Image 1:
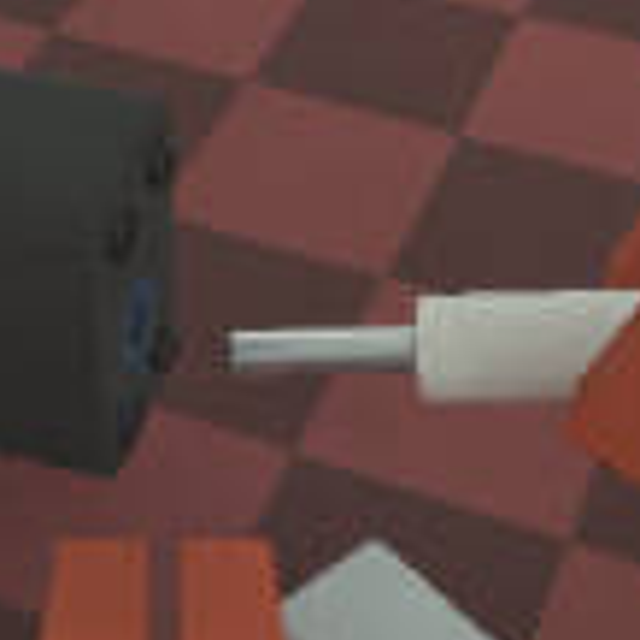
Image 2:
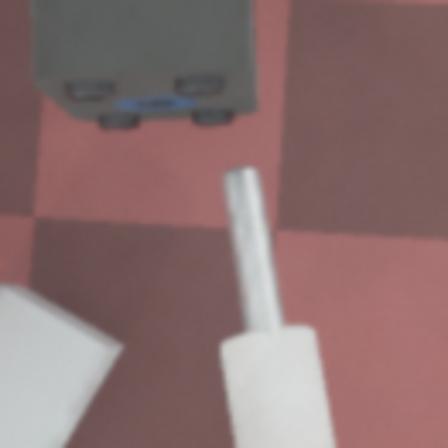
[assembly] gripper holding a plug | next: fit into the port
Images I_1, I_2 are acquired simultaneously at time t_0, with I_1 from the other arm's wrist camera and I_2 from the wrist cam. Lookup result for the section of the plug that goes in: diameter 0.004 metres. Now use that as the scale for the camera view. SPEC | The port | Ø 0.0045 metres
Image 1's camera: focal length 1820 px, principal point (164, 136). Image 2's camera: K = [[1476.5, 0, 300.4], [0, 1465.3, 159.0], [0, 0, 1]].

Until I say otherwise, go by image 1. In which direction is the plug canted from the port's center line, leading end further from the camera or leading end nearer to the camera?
further
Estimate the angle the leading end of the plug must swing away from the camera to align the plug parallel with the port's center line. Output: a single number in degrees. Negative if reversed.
-4
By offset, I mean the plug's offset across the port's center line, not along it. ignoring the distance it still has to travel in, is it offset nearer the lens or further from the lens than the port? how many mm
further from the lens, 11.6 mm
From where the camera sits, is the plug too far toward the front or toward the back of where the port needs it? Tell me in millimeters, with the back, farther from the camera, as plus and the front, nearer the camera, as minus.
+11.6 mm
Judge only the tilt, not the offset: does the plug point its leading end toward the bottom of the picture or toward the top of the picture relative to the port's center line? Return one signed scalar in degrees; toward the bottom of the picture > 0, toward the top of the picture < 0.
13
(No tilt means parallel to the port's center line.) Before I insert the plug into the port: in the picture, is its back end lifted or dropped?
Lifted
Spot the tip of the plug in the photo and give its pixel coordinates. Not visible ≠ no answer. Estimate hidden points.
(230, 353)
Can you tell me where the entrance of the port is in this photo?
(138, 323)
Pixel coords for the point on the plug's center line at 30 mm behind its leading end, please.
(561, 345)
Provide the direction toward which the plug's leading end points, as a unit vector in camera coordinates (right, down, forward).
[-0.96, 0.06, 0.29]
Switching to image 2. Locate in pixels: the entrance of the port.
(156, 103)
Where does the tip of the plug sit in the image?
(239, 170)
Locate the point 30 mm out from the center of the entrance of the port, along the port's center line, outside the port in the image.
(167, 412)
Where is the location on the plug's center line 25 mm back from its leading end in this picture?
(279, 408)
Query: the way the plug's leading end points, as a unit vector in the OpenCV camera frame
[-0.17, -0.94, 0.30]
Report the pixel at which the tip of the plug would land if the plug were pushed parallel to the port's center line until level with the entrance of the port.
(237, 112)
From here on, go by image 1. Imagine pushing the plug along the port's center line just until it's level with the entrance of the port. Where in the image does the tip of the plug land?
(166, 339)
